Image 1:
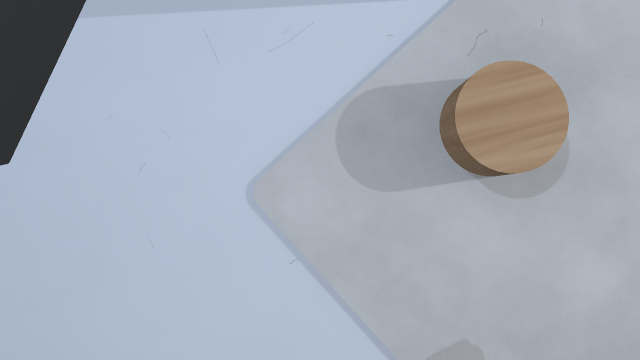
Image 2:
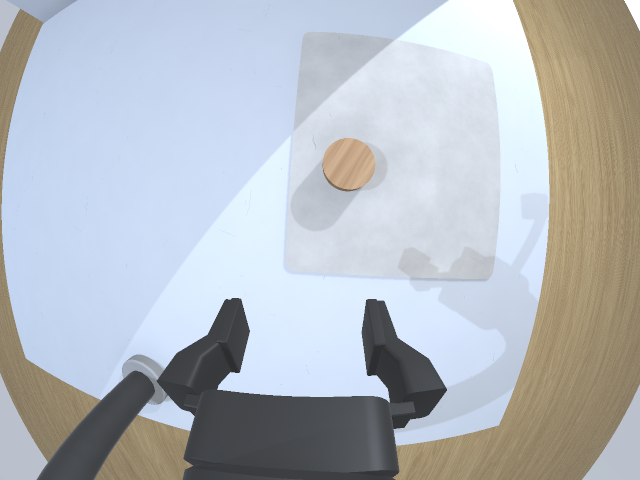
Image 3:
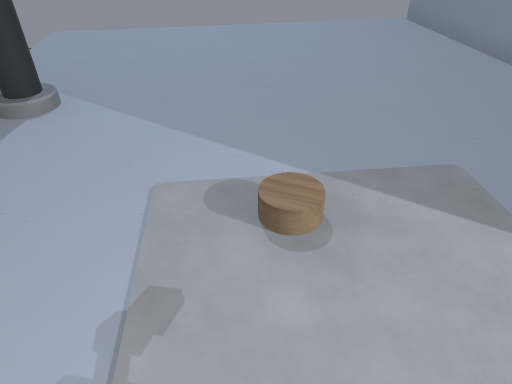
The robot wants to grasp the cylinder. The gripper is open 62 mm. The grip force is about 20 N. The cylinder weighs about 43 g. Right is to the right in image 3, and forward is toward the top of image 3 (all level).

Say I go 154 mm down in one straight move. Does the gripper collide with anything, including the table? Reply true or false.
false
